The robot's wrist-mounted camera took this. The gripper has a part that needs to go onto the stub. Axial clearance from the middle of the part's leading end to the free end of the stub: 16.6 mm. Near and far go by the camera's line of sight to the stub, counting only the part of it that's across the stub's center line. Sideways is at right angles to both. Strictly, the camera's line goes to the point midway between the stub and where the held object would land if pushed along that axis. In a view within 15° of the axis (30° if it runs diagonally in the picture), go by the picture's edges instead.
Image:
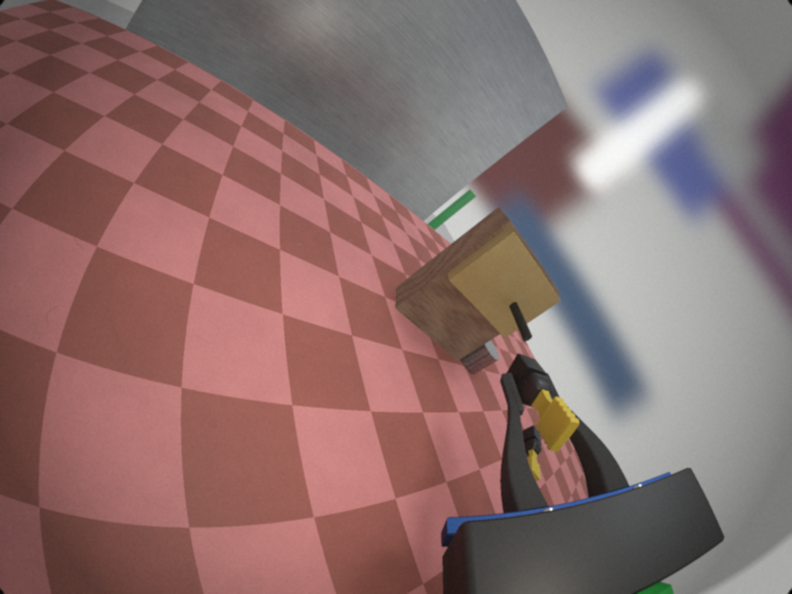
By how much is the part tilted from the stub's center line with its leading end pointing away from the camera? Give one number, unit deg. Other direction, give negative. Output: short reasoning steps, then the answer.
If it were straight, the part would be seen about 52° from end-on
It's seen about 38° from end-on
Its back end leans 52 - 38 = 14° nearer to the camera, so its leading end points further from the camera
So: 14
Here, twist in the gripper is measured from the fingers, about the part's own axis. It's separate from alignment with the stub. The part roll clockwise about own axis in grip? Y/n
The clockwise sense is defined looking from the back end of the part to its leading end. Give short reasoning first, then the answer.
Across its leading end, its midline runs from [513, 379] to [527, 355]
Square in the fingers, that would run from [517, 380] to [522, 355]
So it's rolled about 20° clockwise
So: Yes
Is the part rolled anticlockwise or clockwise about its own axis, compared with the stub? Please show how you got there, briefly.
Across its leading end, its midline runs from [513, 379] to [527, 355]
Matched to the stub, that would run from [508, 377] to [531, 358]
So it's rolled about 25° anticlockwise
So: Anticlockwise
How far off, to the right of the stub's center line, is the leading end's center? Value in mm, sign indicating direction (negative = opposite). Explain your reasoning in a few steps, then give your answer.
Leading end at [520, 368], stub at [527, 338]
Gap along the axis ≈ 16.6 mm
Pushed straight on, it lands at [512, 345]
Its miss has a component of 17.1 px to the left
Scale that way ≈ 1.82 px/mm
Offset = 17.1 / 1.82 = 9.4 mm
So: -9.4
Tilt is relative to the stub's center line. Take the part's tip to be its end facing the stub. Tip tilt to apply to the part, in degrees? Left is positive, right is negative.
-10°
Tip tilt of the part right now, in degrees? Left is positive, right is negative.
+10°
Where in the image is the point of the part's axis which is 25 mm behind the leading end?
[538, 396]
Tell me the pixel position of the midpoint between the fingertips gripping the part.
[523, 374]
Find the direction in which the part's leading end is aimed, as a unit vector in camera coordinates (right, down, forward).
[0.01, -0.29, 0.96]
